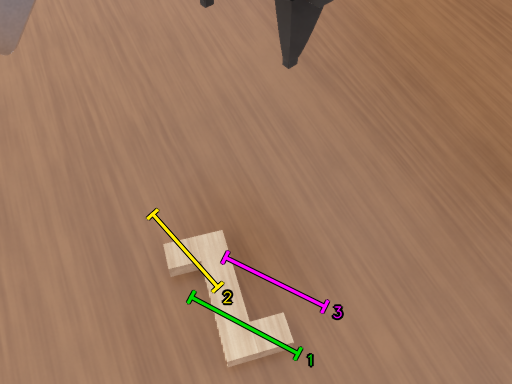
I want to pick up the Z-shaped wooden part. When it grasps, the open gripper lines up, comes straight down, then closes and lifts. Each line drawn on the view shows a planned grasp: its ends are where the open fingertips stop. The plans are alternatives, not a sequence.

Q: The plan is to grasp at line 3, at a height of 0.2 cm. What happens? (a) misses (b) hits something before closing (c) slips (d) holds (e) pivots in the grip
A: b

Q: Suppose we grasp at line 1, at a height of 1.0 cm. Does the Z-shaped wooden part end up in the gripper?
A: No

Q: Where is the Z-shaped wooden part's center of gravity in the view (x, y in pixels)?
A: [224, 293]
